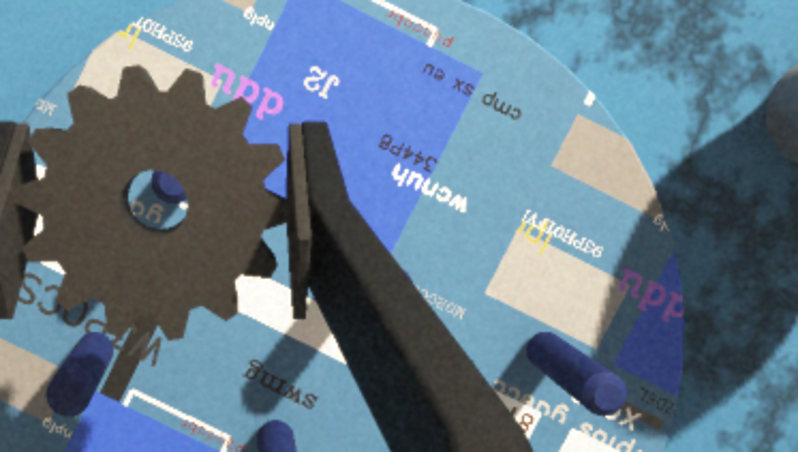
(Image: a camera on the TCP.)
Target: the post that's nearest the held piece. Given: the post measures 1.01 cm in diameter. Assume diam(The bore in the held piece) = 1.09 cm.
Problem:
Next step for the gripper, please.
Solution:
It's lined up and straight, so push it straight on.
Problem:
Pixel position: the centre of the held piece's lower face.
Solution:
(159, 197)
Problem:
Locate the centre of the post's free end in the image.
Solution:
(173, 181)
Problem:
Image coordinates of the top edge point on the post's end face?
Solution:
(173, 167)
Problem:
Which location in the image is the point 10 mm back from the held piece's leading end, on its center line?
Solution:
(154, 202)
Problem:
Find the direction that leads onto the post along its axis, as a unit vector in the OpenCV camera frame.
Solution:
[0.00, -0.07, 1.00]
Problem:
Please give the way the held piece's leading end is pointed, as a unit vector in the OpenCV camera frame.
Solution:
[0.00, -0.07, 1.00]
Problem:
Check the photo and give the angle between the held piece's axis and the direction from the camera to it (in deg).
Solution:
7
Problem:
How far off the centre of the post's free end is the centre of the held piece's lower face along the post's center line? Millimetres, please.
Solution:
Unclear when looking along the axis: about 32 to 54 mm. A look from the side would settle it.
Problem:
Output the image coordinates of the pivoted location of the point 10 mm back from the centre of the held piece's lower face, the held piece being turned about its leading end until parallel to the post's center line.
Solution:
(155, 202)
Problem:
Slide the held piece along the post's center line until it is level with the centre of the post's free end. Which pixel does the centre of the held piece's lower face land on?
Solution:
(174, 181)
